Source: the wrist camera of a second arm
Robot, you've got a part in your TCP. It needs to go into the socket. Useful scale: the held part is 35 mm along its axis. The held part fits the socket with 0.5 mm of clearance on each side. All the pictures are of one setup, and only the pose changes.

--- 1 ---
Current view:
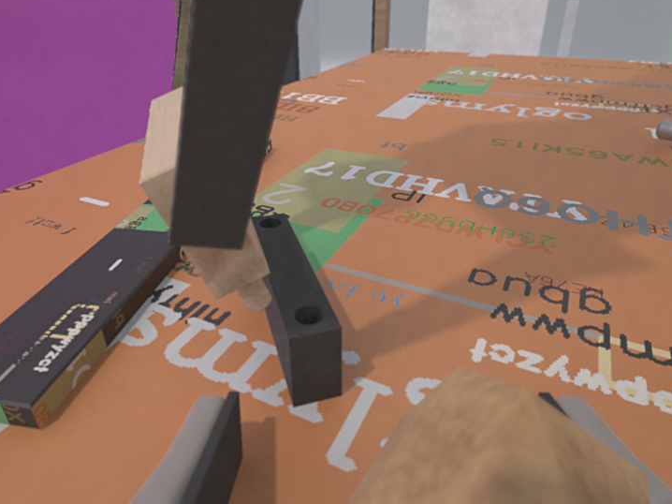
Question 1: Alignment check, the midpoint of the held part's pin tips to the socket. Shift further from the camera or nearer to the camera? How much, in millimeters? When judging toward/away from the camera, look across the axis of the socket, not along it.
Further, 1.1 mm

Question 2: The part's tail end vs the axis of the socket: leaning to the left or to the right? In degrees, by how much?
Left, 20.1 degrees

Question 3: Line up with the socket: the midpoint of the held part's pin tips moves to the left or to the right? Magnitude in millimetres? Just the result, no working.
Right, 9.8 mm

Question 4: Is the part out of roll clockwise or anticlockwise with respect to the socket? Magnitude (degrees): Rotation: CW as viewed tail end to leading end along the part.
0.0 degrees
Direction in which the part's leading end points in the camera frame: [0.35, 0.79, 0.51]

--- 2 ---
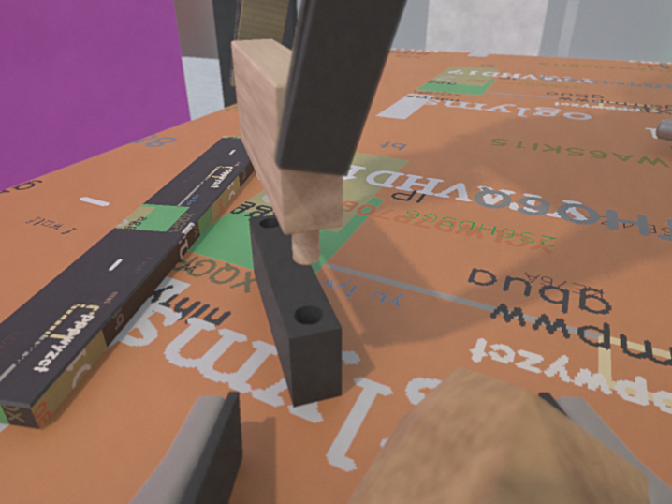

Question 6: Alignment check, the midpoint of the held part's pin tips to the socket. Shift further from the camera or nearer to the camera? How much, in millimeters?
0.0 mm

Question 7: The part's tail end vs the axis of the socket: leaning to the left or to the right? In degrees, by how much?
0.0 degrees

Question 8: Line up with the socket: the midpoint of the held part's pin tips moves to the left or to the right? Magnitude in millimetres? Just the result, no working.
0.0 mm

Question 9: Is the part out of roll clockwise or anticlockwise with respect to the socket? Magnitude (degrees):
0.0 degrees
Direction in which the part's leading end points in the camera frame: [0.02, 0.89, 0.46]

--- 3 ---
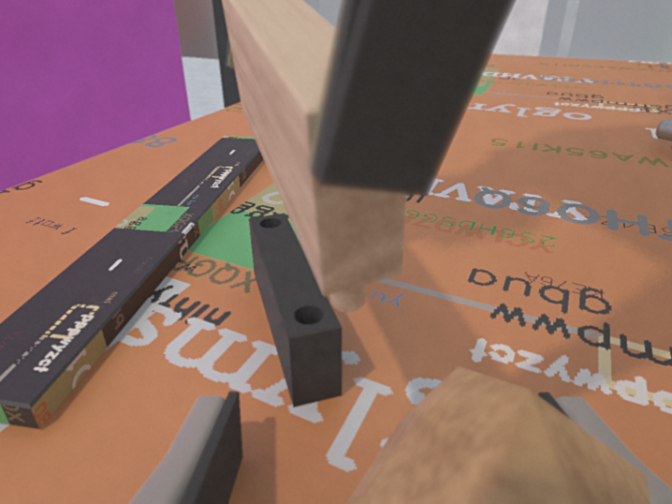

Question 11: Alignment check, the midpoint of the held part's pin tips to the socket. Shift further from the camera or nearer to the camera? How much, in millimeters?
Further, 22.6 mm

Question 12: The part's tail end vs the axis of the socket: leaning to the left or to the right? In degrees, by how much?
Left, 3.8 degrees

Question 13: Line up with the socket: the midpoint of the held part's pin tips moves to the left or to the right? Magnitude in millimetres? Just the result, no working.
Left, 5.0 mm

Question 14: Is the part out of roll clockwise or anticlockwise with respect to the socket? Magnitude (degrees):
Anticlockwise, 1.1 degrees
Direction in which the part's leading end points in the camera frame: [0.07, 0.77, 0.63]

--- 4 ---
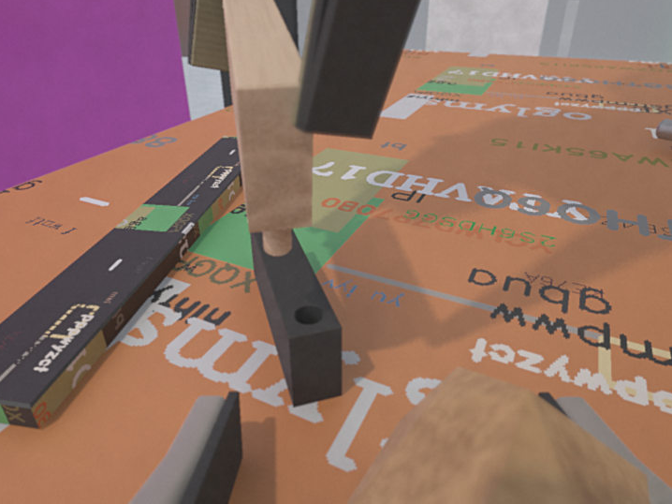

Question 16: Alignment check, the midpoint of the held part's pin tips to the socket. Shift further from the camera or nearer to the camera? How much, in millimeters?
Further, 0.5 mm

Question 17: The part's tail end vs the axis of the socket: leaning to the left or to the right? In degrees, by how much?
Right, 1.2 degrees

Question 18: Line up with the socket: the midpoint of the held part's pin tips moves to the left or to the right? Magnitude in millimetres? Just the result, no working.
Right, 3.7 mm

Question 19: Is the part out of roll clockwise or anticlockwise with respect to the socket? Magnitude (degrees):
Clockwise, 4.7 degrees
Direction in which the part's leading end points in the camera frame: [-0.03, 0.79, 0.62]

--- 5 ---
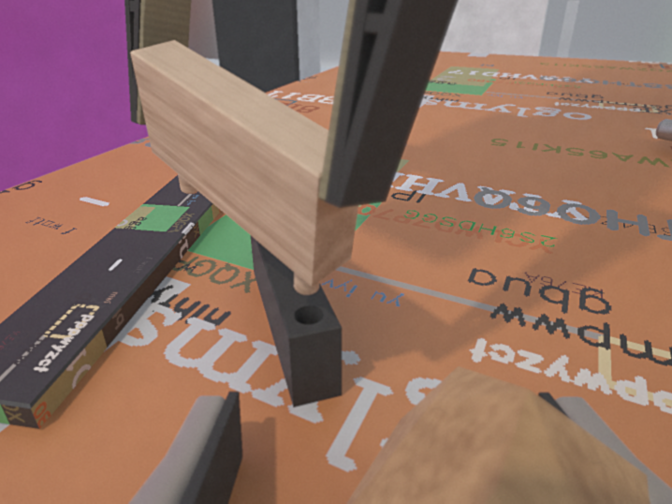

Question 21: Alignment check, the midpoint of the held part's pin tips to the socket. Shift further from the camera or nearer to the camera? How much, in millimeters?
Further, 1.4 mm

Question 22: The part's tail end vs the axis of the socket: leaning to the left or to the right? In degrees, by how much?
Right, 2.1 degrees

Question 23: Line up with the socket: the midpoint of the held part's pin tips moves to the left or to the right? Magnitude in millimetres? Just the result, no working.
Right, 9.8 mm

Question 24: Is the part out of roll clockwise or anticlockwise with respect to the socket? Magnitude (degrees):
Anticlockwise, 28.3 degrees
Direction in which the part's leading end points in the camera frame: [-0.06, 0.74, 0.67]

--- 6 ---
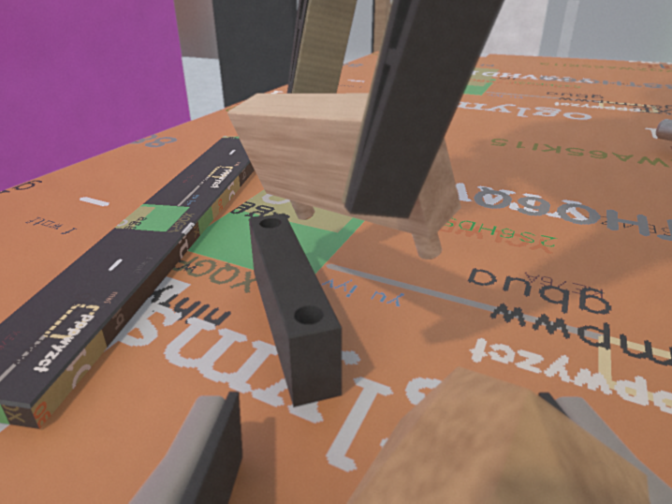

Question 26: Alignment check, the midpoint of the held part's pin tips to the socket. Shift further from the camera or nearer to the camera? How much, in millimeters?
Nearer, 4.7 mm

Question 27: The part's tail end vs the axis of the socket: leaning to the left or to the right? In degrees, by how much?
Left, 18.9 degrees

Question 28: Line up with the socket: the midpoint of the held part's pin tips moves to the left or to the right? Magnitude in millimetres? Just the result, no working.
Left, 18.8 mm

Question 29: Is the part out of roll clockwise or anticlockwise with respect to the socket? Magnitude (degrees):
Anticlockwise, 26.1 degrees
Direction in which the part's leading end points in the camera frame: [0.34, 0.79, 0.51]

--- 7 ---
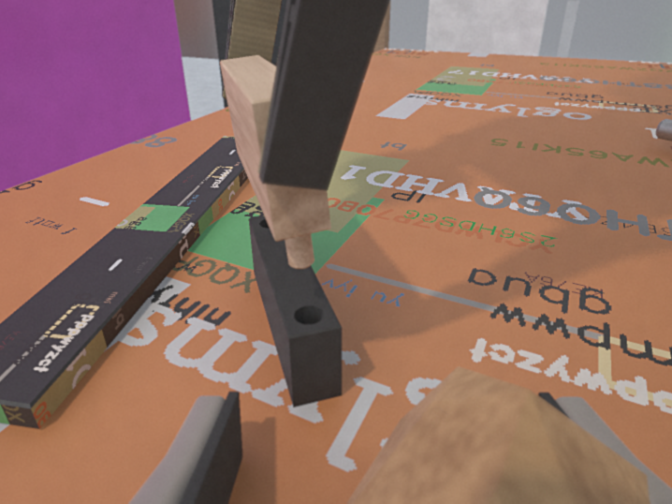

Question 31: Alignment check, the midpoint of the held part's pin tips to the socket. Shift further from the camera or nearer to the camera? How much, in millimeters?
Nearer, 3.0 mm

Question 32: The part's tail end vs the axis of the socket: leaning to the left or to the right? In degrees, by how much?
Left, 5.0 degrees

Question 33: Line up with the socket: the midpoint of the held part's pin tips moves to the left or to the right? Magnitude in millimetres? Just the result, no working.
Right, 0.8 mm

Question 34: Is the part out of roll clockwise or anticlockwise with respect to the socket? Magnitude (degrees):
0.0 degrees
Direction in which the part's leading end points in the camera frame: [0.10, 0.89, 0.45]
